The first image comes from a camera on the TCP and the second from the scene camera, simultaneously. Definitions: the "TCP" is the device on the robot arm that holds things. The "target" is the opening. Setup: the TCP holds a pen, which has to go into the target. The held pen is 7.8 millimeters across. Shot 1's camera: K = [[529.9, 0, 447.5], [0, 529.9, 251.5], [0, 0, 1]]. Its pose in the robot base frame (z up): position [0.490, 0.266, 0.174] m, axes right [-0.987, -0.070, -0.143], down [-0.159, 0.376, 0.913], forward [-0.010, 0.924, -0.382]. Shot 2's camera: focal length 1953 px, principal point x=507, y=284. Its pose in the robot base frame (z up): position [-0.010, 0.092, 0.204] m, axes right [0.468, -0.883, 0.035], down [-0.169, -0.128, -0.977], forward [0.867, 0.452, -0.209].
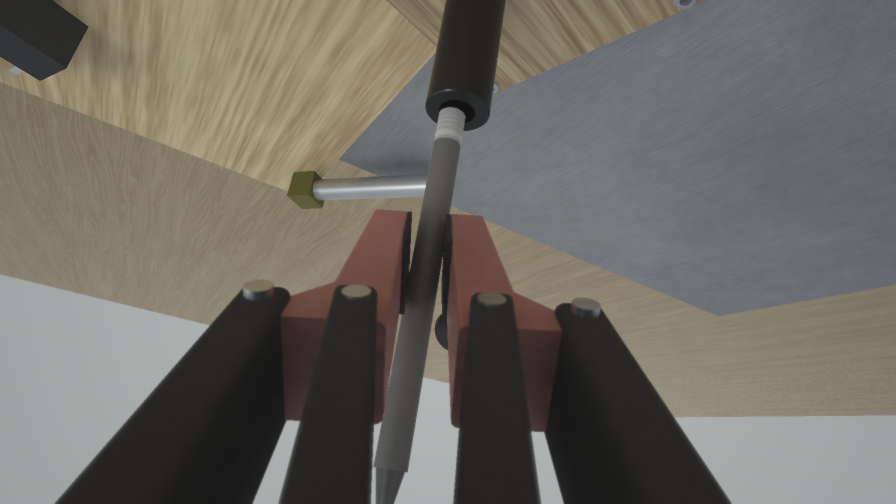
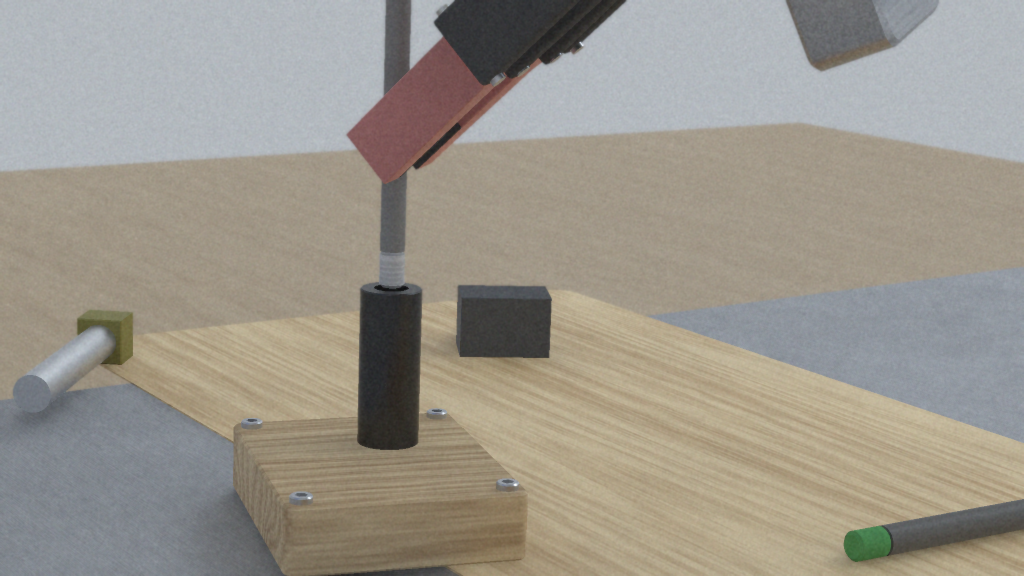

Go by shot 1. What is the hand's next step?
Move the pen 1.2 mm right. Then slide it straight in.
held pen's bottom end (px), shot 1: x=452, y=113
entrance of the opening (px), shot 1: x=457, y=112
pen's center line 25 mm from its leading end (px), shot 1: x=439, y=187
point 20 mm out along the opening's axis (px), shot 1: x=447, y=170
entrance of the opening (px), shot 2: x=391, y=287
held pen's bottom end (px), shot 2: x=391, y=286
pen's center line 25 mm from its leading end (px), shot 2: x=393, y=206
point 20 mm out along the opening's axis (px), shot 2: x=392, y=223
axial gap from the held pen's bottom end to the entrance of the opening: 0.2 mm
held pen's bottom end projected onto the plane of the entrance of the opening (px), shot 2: x=391, y=286
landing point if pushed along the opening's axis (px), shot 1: x=452, y=112
